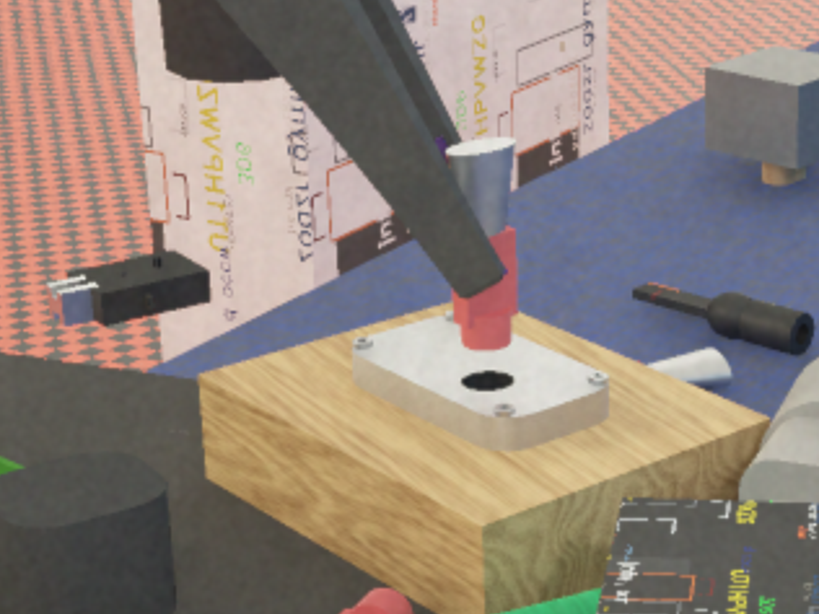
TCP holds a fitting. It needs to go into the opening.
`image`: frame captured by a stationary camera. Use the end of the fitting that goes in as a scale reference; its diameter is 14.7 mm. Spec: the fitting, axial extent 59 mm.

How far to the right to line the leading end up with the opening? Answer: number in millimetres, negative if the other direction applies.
0
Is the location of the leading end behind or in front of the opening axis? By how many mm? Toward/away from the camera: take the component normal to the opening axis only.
0 mm
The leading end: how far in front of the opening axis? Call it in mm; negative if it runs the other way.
0
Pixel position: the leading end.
(486, 342)
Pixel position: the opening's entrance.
(487, 381)
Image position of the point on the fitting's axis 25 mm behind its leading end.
(484, 260)
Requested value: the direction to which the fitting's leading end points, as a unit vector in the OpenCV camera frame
[-0.02, 0.93, 0.36]
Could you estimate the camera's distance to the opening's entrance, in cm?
64.6 cm
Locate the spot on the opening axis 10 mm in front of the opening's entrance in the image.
(486, 349)
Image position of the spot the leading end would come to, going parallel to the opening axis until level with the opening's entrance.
(487, 381)
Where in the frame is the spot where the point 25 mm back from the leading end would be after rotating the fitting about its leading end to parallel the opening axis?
(484, 260)
